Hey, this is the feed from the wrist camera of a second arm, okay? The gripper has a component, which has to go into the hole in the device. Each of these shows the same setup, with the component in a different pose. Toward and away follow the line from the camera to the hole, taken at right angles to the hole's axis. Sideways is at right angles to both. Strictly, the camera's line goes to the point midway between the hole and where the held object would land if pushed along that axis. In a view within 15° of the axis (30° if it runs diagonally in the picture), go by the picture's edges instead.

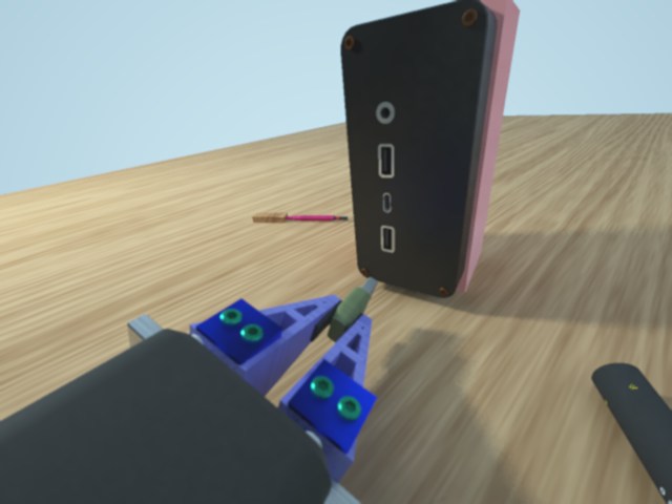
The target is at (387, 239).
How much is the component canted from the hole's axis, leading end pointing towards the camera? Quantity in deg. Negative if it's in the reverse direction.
0
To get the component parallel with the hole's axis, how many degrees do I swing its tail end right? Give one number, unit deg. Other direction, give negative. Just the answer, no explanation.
0
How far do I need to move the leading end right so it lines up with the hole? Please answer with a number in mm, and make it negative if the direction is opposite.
-9.5
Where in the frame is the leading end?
(370, 287)

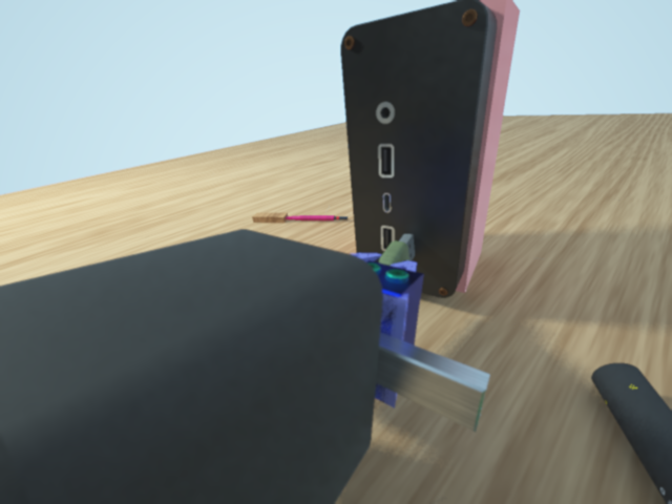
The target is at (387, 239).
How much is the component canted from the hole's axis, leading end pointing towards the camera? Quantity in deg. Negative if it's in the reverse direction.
2
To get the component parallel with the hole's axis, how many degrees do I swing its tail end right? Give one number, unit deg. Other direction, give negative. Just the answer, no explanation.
-3
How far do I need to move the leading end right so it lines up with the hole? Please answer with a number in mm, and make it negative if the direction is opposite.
-10.1
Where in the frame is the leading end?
(409, 244)

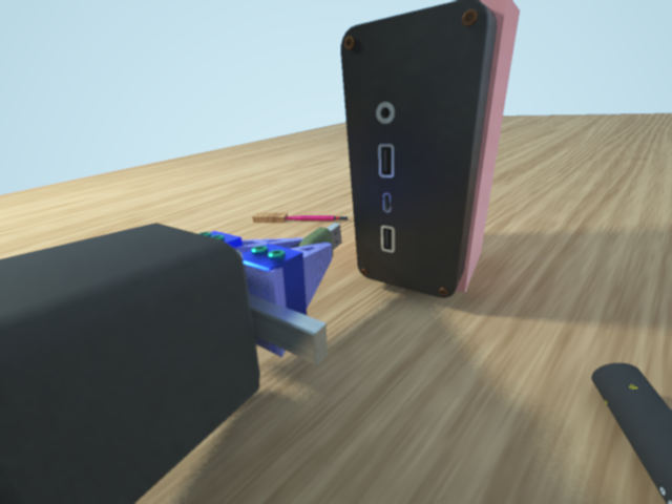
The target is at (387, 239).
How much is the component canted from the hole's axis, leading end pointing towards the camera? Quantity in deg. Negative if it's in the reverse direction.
0
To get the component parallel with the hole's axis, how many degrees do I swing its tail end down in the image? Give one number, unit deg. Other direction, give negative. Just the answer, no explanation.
0
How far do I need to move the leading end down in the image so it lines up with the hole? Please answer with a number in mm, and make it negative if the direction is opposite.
20.4
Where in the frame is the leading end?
(338, 232)

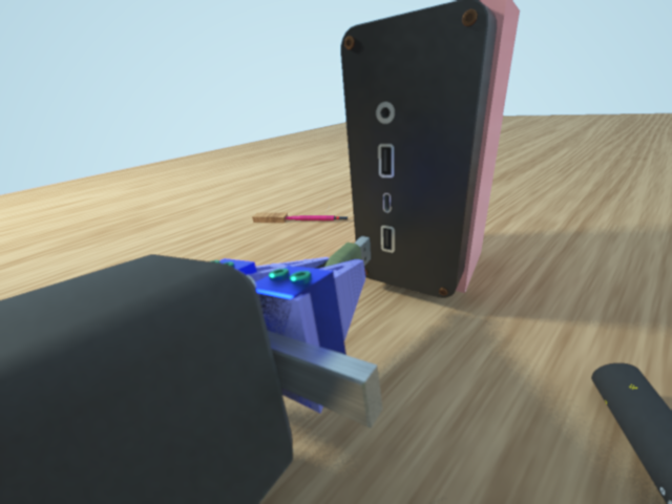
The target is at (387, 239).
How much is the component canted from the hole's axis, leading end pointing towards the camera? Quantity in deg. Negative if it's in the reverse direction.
0
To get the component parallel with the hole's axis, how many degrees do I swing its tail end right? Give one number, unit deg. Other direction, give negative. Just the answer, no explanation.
0
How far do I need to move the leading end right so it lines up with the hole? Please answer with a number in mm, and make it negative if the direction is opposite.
4.6
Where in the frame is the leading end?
(366, 247)

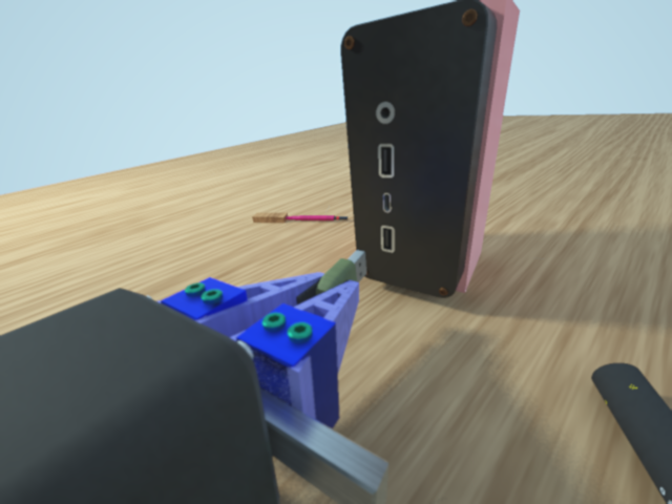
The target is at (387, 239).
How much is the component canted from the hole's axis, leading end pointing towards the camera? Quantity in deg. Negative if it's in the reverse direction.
1
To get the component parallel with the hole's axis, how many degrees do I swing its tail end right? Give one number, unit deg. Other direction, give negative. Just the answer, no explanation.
-2
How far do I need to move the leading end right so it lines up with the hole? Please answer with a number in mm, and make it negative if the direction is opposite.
1.5
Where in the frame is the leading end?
(361, 261)

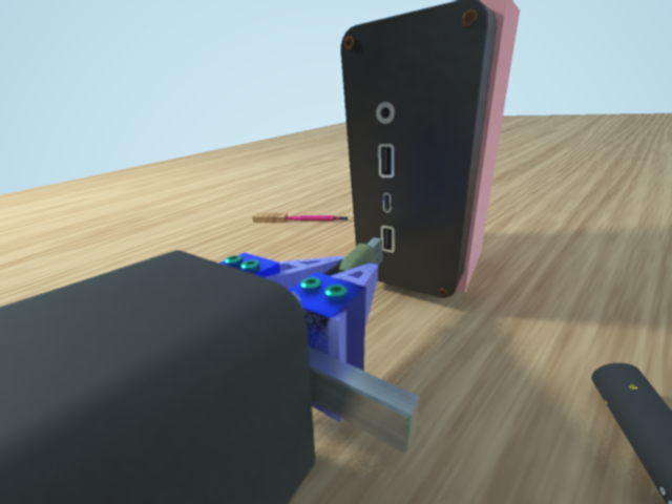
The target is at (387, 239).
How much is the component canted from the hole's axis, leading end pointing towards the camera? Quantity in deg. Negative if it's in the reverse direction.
0
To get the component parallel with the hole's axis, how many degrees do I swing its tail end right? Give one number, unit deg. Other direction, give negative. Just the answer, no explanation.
0
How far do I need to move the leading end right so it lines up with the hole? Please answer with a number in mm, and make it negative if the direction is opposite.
0.0
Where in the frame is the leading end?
(378, 248)

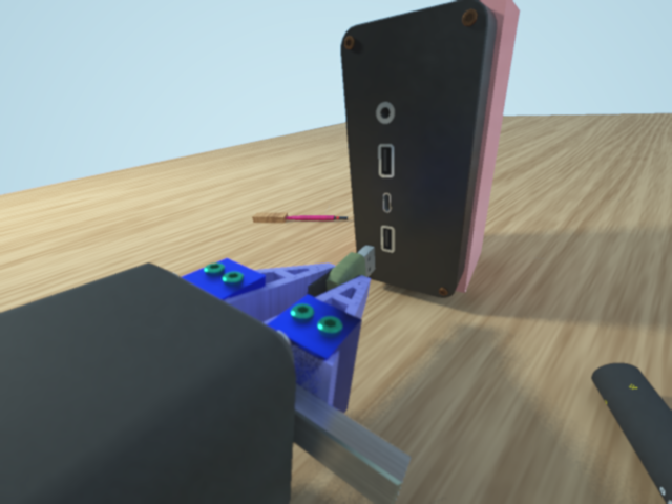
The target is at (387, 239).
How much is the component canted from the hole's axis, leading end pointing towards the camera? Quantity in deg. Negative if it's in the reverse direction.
0
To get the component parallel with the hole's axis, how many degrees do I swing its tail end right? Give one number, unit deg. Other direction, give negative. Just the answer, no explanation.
0
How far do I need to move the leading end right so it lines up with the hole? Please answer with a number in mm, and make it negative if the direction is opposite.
0.0
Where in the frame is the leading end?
(370, 257)

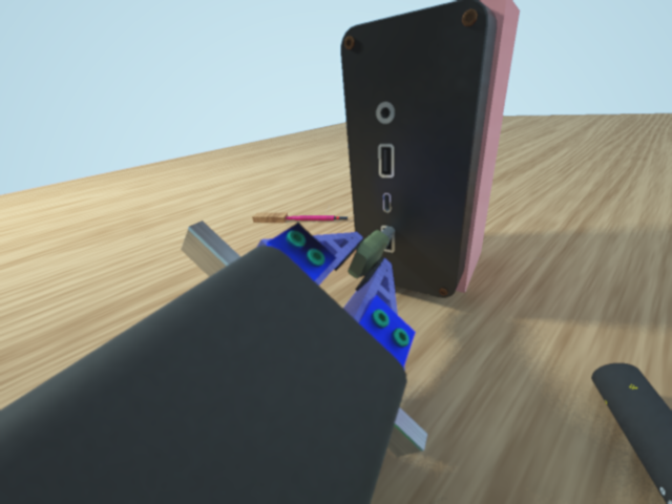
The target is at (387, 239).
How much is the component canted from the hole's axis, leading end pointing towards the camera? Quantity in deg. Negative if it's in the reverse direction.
-1
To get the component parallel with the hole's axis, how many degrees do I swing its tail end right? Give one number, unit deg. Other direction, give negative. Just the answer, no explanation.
1
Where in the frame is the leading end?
(387, 237)
